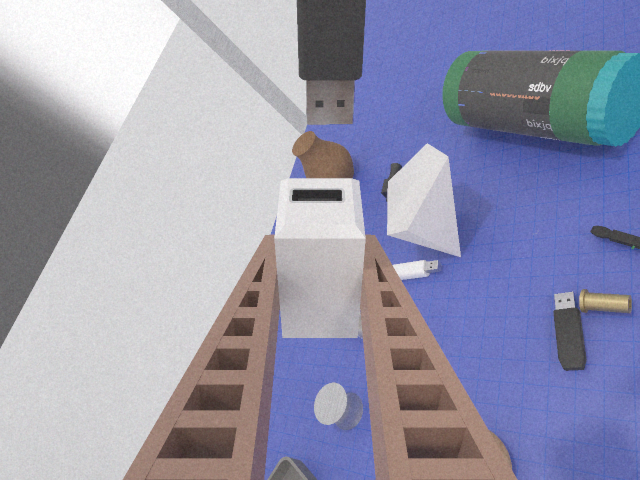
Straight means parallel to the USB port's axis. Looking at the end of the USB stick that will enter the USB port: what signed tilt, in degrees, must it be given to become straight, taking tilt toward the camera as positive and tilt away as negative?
-2°
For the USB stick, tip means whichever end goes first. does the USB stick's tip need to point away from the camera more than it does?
yes
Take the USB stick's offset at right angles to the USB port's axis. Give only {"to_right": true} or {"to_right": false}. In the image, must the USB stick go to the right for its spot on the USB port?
{"to_right": false}
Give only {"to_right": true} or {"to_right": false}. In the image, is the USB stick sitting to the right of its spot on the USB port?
{"to_right": true}
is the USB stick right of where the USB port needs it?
yes
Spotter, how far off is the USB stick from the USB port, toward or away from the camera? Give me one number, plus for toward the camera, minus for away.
-16 mm
